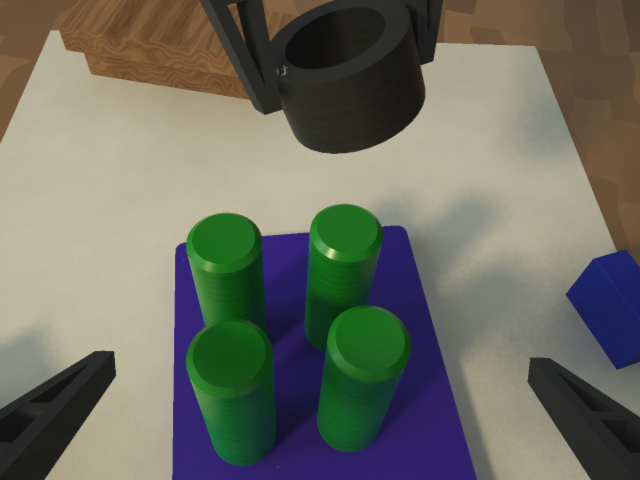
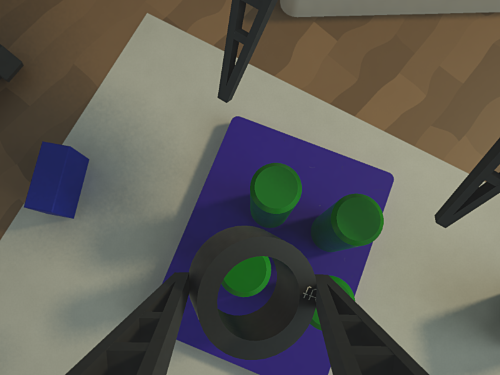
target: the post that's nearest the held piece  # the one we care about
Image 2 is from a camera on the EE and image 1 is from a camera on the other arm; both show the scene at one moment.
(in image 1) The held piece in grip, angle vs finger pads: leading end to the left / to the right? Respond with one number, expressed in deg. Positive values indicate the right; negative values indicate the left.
16

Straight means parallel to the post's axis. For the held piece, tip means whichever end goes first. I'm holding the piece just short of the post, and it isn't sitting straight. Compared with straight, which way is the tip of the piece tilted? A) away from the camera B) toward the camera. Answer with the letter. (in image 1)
B

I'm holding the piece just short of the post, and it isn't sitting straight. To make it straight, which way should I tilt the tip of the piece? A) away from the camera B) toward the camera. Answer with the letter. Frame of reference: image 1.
A

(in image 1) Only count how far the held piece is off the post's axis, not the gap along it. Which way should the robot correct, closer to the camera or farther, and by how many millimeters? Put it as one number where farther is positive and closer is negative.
-2.4 mm

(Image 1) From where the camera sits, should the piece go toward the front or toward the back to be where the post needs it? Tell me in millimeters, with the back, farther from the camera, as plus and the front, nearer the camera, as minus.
-2.4 mm

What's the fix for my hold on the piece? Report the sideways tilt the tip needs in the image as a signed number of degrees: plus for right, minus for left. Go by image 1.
-21°

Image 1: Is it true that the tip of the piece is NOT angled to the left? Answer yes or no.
yes
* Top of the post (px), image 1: (347,227)
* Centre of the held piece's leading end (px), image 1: (357,106)
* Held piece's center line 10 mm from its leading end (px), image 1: (345,72)
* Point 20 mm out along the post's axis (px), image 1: (353,184)
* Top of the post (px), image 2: (244,269)
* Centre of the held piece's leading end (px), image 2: (241,279)
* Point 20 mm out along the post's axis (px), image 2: (243,269)
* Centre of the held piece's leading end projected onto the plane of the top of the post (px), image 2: (244,276)
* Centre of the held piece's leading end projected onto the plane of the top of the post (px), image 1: (342,220)
